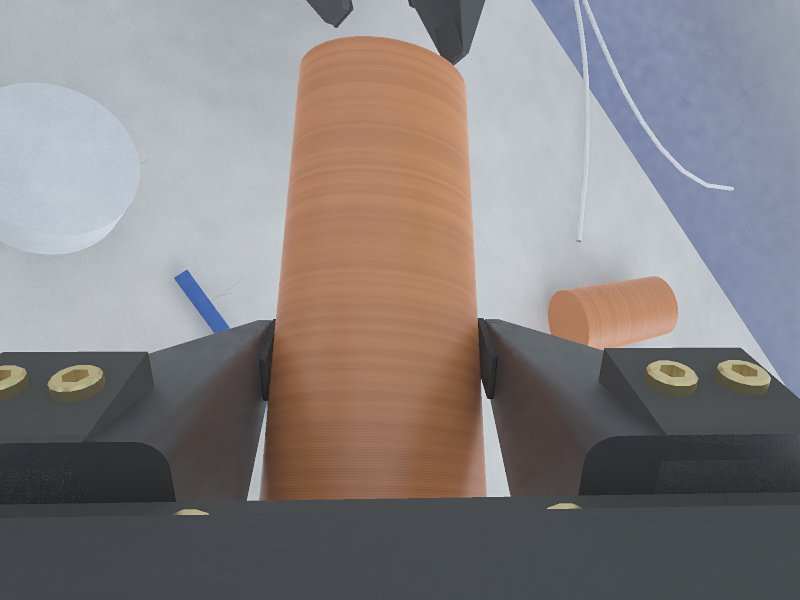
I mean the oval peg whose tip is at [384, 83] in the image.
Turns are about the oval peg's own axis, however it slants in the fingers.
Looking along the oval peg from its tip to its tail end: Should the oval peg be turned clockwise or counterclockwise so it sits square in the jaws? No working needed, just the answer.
clockwise
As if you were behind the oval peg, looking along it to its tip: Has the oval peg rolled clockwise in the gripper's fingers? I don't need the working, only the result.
yes
